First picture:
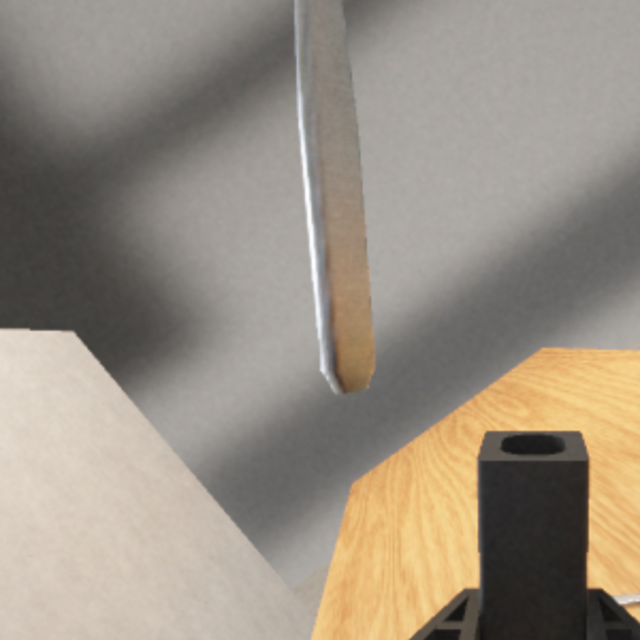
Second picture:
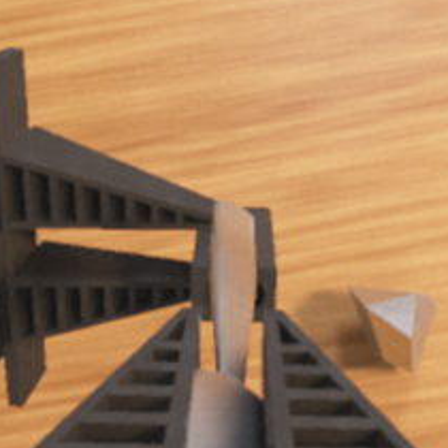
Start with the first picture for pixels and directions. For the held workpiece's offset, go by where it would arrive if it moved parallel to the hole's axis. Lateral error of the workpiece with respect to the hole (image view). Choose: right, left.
Left

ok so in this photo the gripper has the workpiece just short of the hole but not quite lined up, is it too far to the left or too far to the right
too far to the left

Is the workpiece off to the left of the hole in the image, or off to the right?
It's off to the left.
